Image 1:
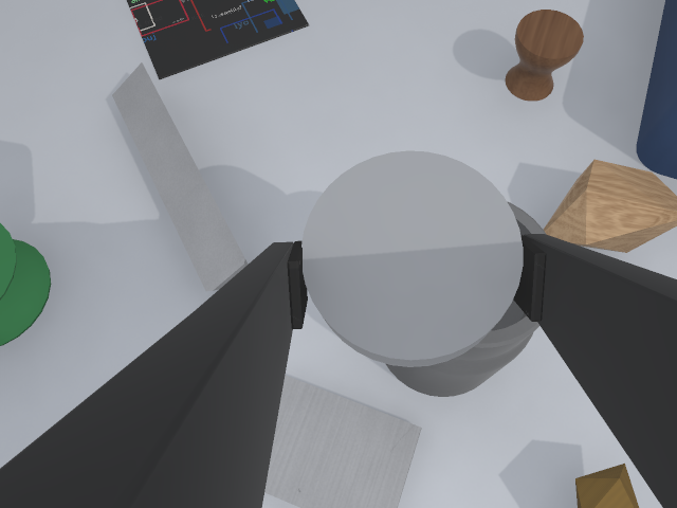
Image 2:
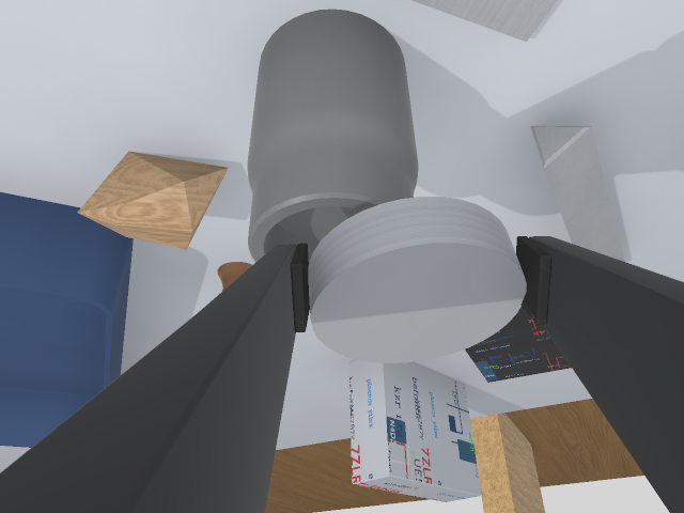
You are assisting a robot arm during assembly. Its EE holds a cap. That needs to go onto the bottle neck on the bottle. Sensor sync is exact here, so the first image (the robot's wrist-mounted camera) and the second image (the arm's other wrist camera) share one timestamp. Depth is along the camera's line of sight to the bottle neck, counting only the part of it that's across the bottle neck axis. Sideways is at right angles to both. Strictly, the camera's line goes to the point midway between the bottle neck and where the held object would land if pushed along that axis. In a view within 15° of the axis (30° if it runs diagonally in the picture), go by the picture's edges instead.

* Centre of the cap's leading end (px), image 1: (409, 265)
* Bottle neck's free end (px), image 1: (476, 264)
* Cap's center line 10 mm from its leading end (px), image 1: (409, 252)
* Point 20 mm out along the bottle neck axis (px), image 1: (494, 232)
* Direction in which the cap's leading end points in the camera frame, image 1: [0.10, 0.33, 0.94]
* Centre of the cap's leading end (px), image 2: (408, 267)
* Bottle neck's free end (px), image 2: (333, 250)
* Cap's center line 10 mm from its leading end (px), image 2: (416, 300)
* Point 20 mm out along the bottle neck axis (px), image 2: (334, 319)
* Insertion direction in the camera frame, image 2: [-0.02, -0.82, 0.57]
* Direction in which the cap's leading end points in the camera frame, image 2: [-0.10, -0.77, 0.63]
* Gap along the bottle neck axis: 7.5 mm
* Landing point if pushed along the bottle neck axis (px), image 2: (406, 242)
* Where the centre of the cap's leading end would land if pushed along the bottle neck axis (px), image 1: (406, 276)

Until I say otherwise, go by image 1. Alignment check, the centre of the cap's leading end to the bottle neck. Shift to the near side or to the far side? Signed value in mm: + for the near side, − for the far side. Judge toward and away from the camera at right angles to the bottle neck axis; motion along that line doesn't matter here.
-10.4

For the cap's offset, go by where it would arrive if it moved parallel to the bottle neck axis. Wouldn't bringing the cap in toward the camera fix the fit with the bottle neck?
No

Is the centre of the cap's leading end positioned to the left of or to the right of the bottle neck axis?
Left

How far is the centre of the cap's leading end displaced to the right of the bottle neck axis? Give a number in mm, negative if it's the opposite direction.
-15.7

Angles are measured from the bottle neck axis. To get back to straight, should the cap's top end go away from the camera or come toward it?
Away
